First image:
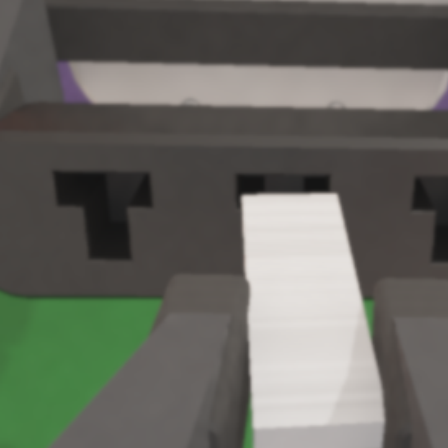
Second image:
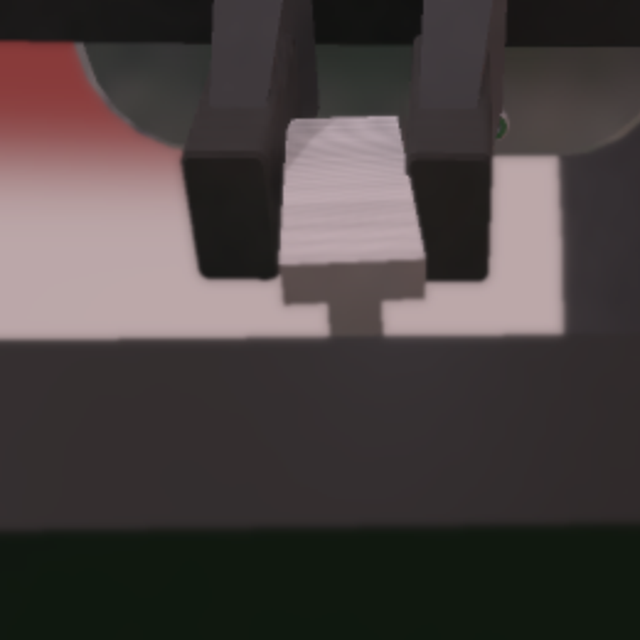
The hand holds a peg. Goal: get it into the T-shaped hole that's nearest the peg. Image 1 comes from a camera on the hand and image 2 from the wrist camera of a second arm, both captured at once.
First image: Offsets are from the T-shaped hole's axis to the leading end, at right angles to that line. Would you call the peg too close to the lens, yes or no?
Yes
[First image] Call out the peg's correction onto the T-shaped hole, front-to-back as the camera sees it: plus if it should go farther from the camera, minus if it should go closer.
+2.6 mm
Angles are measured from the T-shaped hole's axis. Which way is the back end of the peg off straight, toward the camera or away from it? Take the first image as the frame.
Away from the camera, by 10.9°.
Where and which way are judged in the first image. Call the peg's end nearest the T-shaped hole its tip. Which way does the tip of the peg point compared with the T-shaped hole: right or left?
Left
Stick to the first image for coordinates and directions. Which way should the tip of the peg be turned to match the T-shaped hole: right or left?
Right
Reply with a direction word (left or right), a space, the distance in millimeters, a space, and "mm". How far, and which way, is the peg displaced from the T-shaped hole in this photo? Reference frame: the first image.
right 0.9 mm
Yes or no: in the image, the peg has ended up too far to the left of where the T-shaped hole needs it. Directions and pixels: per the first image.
No
